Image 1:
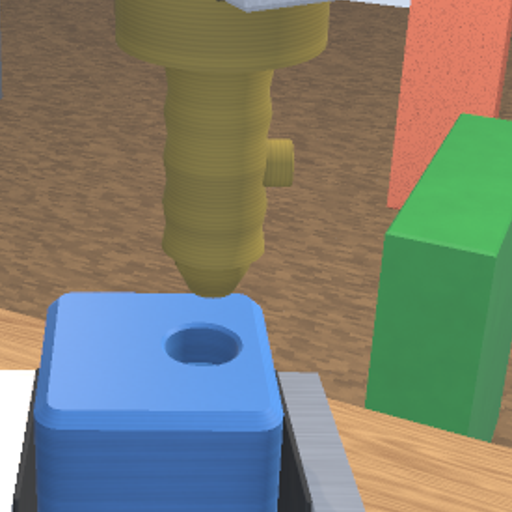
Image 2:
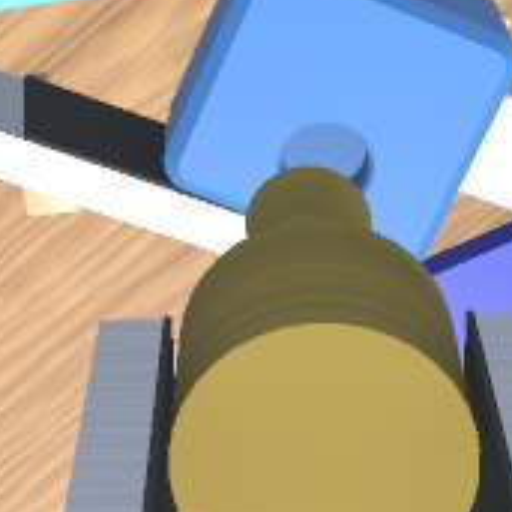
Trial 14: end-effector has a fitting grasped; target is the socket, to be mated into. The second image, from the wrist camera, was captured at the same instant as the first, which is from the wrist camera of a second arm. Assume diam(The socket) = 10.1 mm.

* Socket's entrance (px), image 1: (201, 343)
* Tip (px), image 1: (211, 286)
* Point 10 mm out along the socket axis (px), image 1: (203, 279)
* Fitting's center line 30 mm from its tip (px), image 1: (219, 68)
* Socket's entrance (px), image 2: (325, 167)
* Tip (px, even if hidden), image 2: (307, 201)
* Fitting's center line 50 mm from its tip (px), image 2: (322, 439)
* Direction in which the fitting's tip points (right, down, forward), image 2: [0.02, -0.28, 0.96]
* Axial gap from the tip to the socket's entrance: 10.1 mm
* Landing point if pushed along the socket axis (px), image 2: (303, 166)
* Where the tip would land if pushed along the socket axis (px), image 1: (209, 352)
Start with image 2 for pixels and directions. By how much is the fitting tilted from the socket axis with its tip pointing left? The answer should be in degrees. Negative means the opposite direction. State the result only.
0
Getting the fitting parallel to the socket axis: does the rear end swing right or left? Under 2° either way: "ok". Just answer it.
ok
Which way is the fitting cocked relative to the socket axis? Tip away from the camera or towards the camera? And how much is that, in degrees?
0°
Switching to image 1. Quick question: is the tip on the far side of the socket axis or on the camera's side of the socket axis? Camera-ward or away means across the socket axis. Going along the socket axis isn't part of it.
Camera's side
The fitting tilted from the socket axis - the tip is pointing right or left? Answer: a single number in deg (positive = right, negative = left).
0
